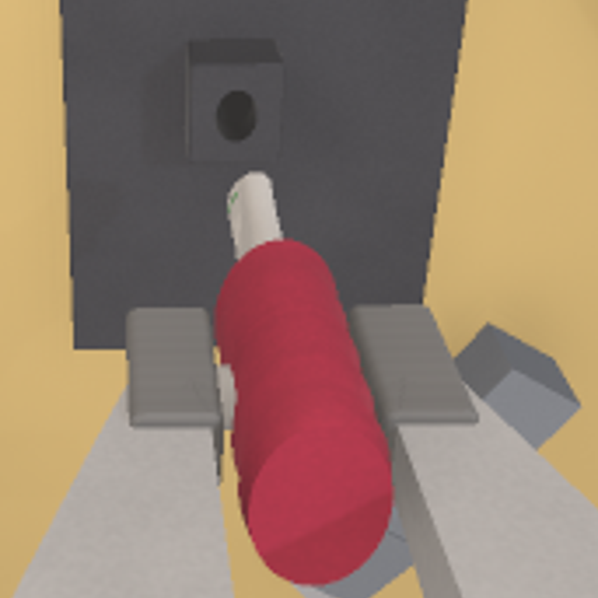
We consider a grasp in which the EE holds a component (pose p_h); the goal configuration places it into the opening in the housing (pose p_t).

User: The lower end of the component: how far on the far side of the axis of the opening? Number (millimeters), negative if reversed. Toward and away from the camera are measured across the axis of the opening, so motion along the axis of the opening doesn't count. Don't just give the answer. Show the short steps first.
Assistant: Tip at (247, 196), opening at (236, 116)
Gap along the axis ≈ 17.8 mm
Pushed straight in, it lands at (234, 138)
Its miss has a component of 20.9 px away from the camera
Scale that way ≈ 6.23 px/mm
Offset = 20.9 / 6.23 = 3.4 mm
Answer: +3.4
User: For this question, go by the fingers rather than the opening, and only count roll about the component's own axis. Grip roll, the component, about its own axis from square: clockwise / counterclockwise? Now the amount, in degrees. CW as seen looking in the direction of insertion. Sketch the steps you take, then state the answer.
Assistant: Across its tip, its midline runs from (231, 196) to (263, 195)
Square in the fingers, that would run from (231, 196) to (263, 195)
So it's rolled about 0°
Answer: 0 degrees
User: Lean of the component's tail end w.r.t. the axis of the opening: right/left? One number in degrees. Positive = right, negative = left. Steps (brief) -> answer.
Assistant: Tip at (247, 196)
50 mm back along its center line: (306, 451)
If it were straight, that would be at (306, 451)
The difference has a component of 0.0 px right
At about 10.93 px/mm, that's 0.0 / 10.93 = 0.0 mm
Its tail end leans asin(0.0 / 50) = 0° that way
Answer: 0
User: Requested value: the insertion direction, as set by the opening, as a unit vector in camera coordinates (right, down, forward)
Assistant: [0.01, -0.49, 0.87]
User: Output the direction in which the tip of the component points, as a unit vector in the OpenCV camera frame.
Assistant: [0.01, -0.49, 0.87]
